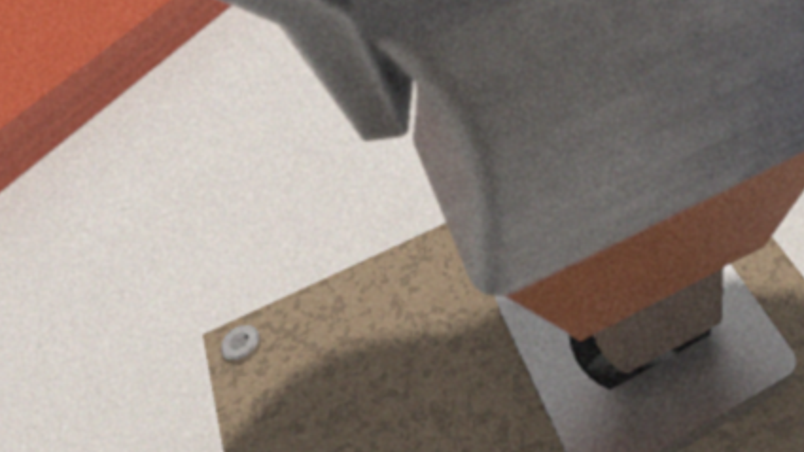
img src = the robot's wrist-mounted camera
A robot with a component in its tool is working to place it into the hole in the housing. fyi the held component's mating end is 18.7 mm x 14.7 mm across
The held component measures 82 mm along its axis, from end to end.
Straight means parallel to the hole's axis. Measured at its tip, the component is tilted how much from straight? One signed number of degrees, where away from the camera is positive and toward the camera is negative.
+4°
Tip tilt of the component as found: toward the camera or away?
As found, the tip is tilted 4° away from the camera.
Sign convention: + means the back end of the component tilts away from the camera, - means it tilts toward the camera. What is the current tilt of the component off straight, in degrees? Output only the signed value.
-4
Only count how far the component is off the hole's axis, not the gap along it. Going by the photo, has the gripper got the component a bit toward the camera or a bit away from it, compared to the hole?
A bit toward the camera, 1.7 mm.
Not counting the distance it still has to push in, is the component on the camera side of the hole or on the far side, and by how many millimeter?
On the camera side, 1.7 mm.
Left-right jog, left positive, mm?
2.7 mm
